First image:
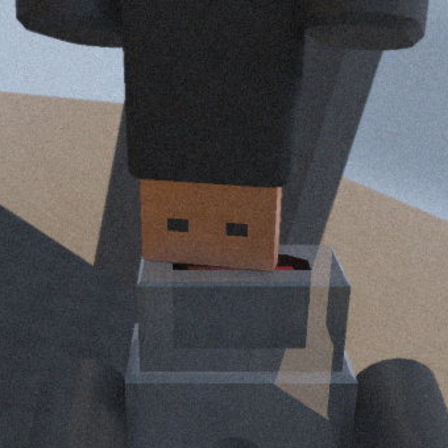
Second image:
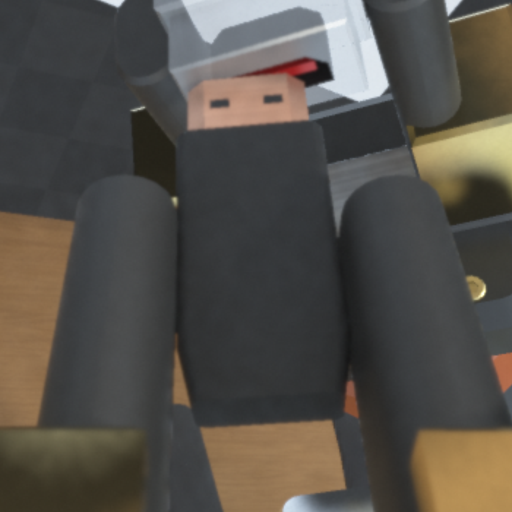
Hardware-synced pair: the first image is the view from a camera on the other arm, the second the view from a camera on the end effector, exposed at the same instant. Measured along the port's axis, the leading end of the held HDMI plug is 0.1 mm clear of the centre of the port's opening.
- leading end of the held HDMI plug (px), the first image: (211, 260)
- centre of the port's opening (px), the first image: (240, 262)
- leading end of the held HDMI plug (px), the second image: (245, 89)
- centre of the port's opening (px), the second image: (270, 82)
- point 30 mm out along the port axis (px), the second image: (291, 296)
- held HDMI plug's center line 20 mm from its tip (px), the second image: (255, 222)
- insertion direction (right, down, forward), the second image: [-0.02, -0.79, 0.62]
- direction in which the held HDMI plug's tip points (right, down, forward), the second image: [-0.02, -0.79, 0.62]
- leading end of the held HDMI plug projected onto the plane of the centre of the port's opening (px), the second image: (245, 88)
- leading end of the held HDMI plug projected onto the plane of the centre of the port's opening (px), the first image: (211, 261)
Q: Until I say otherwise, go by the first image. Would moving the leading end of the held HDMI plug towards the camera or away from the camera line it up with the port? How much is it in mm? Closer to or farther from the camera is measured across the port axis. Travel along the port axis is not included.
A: 0.1 mm towards
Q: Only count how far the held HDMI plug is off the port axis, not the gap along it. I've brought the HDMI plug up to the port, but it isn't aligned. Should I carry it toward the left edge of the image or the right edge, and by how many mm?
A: The right edge, 3.1 mm
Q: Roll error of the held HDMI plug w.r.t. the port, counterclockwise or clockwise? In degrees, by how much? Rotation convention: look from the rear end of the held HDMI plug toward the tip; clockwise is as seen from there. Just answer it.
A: 15 degrees clockwise
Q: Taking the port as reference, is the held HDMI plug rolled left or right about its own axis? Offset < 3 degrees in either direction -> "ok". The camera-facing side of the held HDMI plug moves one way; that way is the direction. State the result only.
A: left
